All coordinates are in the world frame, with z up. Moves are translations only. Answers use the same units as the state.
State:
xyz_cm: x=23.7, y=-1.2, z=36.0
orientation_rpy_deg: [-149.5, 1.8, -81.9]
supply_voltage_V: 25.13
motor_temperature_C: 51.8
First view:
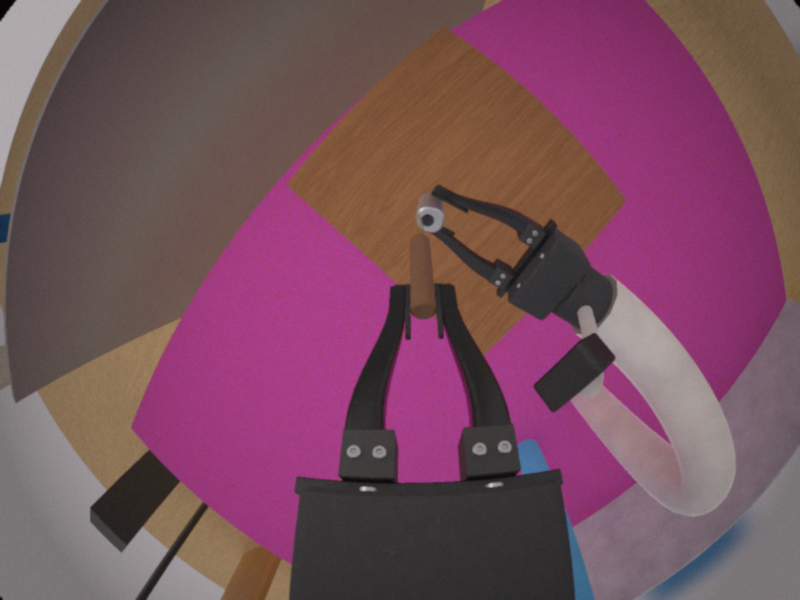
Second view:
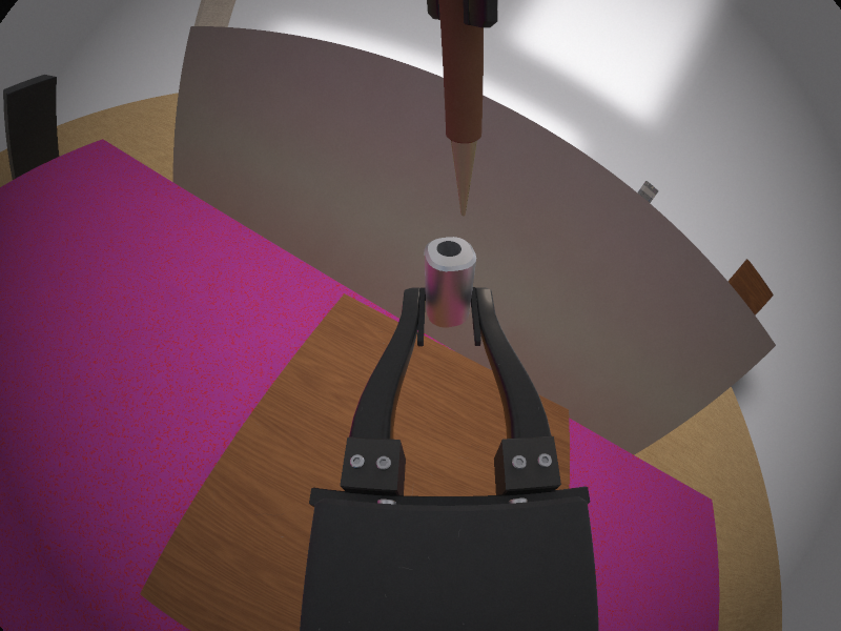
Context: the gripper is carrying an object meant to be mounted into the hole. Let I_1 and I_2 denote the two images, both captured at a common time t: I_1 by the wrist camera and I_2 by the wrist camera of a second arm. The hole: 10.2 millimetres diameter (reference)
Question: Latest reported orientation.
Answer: [-149.5, 1.8, -81.9]
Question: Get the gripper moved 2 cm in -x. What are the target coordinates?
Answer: x=21.7, y=-1.2, z=36.0
